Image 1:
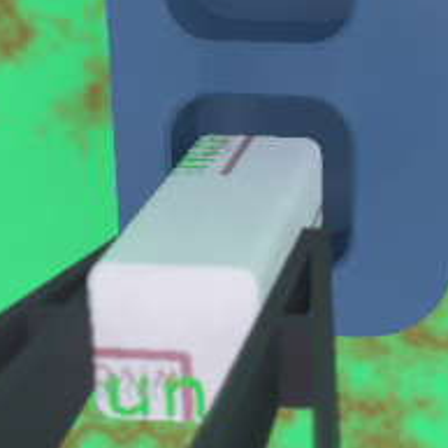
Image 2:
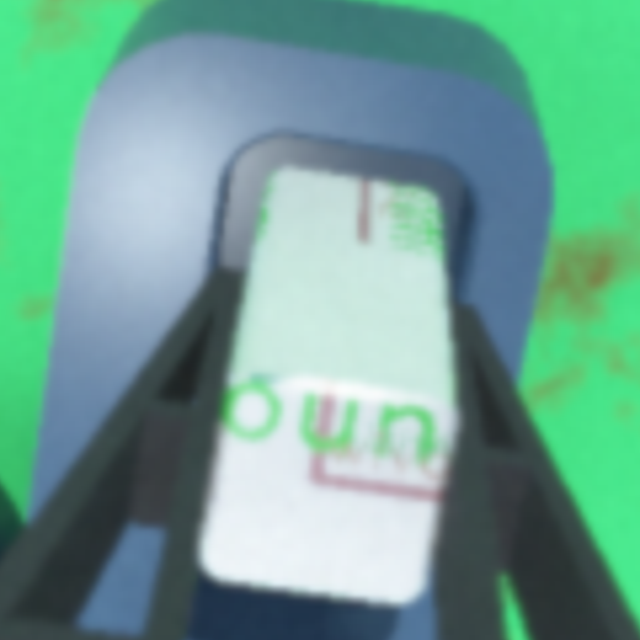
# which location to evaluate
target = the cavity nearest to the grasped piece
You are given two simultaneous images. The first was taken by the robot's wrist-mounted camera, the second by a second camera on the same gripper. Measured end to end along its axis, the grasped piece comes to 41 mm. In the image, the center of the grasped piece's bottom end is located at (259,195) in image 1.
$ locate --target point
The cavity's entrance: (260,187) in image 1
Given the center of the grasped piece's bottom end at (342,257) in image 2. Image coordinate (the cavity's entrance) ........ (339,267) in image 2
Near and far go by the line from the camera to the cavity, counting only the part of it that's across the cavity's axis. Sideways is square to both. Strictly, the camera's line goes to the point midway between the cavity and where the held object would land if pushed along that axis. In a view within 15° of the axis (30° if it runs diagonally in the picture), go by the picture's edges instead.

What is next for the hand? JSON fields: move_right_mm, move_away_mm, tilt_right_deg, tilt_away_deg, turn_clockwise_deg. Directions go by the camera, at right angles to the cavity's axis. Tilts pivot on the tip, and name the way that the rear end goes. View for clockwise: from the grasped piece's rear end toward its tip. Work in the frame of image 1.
{"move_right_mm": -0.4, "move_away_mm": -0.8, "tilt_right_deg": 0, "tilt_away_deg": 0, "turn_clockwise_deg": 0}
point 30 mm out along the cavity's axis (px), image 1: (203,286)
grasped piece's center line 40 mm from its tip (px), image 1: (178,340)
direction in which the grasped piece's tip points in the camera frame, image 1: [0.05, -0.31, 0.95]
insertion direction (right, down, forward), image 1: [0.05, -0.31, 0.95]
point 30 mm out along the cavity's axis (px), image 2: (330,424)
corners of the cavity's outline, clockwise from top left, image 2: (234,130), (483,169), (440,398), (198,362)
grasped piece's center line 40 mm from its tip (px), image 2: (328,482)
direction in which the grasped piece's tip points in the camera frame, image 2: [-0.05, -0.25, 0.97]
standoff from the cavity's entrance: 0.02 cm
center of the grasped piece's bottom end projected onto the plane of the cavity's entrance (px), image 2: (342,257)
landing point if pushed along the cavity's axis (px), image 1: (259,195)
